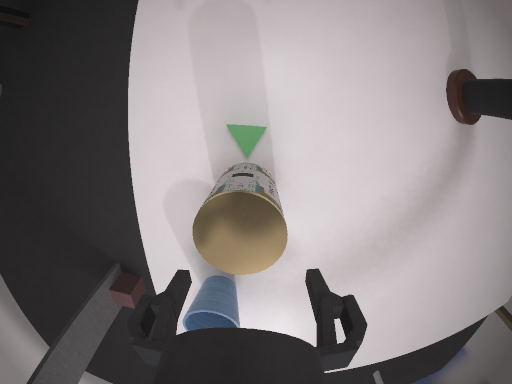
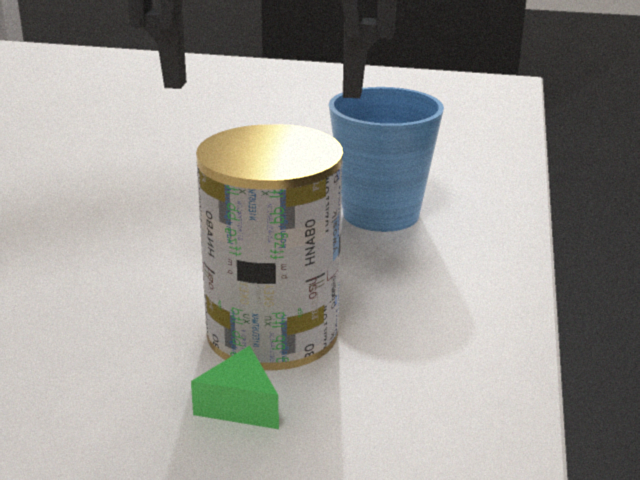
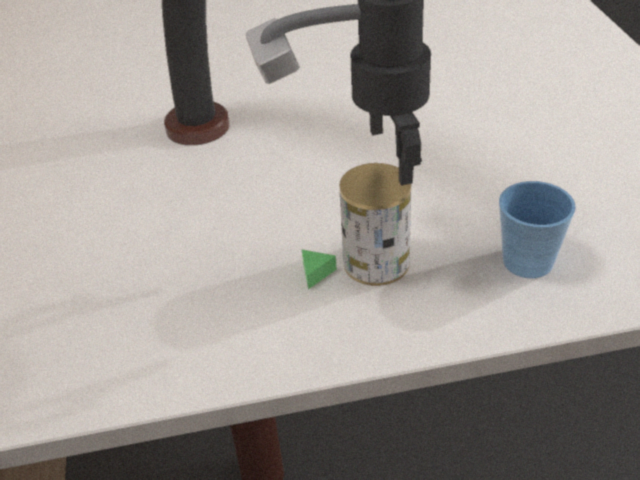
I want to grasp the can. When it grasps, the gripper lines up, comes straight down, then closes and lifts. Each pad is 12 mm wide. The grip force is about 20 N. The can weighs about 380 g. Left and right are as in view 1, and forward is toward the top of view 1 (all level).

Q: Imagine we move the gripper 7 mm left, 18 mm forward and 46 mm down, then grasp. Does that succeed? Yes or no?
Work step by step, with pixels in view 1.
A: Open fingertips: [193, 225] and [289, 224]
Their height above the table: 89 mm
Way in: clear.
The fingers overlap it by 21 mm from their tips.
Width at the pads: 73 mm
Once gripped, the pads press on it head-on.
Weight: about 380 g
Center of mass: [243, 209], 1 mm horizontally from the middle of where it's gripped
The pads can hold that.
Answer: Yes

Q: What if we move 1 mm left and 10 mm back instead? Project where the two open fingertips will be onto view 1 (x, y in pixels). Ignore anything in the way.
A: [191, 286] and [302, 285]

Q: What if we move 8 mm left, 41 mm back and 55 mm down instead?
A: [202, 272] and [283, 272]

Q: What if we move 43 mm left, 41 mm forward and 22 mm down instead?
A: [140, 212] and [245, 211]

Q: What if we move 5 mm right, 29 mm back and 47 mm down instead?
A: [212, 269] and [298, 267]

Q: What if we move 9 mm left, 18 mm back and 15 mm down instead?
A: [188, 280] and [289, 280]

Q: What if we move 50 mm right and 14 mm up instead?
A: [259, 292] and [374, 281]

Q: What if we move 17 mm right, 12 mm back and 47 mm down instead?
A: [223, 255] and [312, 252]

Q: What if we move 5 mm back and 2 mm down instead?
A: [192, 279] and [304, 279]
